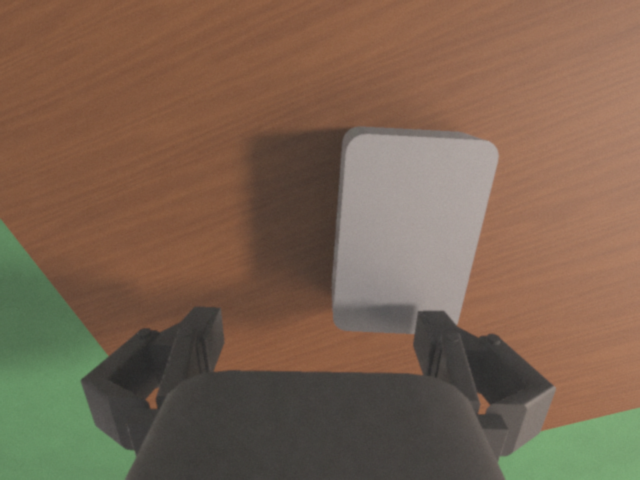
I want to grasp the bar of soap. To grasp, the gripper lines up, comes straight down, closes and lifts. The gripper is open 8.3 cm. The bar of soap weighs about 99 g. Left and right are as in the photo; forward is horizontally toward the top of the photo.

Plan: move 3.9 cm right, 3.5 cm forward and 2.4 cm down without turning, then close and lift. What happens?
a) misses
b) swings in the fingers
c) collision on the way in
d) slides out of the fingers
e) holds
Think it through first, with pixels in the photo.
Open fingertips: (313, 230) and (495, 233)
Their height above the table: 0.8 cm
Way in: clear.
The fingers overlap it by 1.8 cm from their tips.
Width at the pads: 5.6 cm
Once gripped, the pads press on it head-on.
Weight: about 99 g
Center of mass: (401, 234), 0.1 cm horizontally from the middle of where it's gripped
The pads can hold that.
Answer: e
